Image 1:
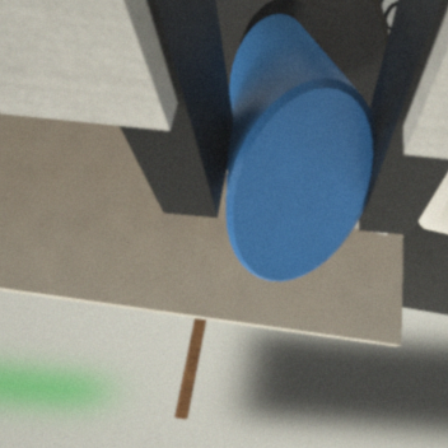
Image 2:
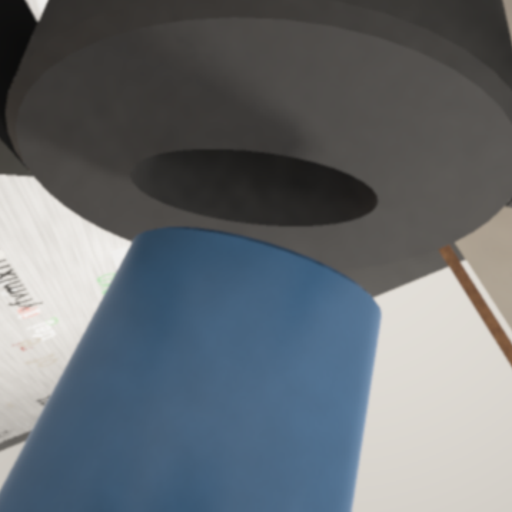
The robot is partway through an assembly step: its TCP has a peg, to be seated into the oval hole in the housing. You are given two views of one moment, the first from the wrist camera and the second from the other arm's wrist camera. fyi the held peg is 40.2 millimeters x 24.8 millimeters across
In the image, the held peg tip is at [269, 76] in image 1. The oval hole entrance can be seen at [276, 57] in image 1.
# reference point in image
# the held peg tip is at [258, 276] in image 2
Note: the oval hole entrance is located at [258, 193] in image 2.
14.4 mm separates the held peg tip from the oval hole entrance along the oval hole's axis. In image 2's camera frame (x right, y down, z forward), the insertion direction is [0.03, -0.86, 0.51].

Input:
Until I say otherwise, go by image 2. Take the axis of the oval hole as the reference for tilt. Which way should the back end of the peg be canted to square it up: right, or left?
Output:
It should be canted right.
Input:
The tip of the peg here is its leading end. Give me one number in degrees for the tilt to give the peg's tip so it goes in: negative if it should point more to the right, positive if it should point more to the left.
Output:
+12°
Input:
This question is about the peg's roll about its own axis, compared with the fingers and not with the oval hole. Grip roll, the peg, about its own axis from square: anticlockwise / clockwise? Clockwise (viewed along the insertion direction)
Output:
Clockwise
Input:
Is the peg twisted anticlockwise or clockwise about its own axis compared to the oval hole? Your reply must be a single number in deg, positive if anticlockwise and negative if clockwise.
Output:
3
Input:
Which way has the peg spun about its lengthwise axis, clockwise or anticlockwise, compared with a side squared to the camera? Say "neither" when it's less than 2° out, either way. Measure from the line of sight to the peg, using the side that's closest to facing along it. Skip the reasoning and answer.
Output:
Anticlockwise
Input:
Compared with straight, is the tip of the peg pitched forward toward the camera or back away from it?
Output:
The tip is pitched back away from the camera.
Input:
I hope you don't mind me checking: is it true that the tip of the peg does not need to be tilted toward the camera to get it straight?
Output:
No
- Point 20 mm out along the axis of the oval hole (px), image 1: [269, 80]
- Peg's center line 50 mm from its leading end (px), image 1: [284, 127]
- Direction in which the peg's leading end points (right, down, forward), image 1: [-0.19, -0.48, 0.86]
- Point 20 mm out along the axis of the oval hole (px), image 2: [246, 311]
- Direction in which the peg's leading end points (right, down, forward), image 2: [0.22, -0.75, 0.63]
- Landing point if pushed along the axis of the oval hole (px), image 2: [266, 194]
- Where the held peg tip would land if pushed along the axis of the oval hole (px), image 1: [274, 60]
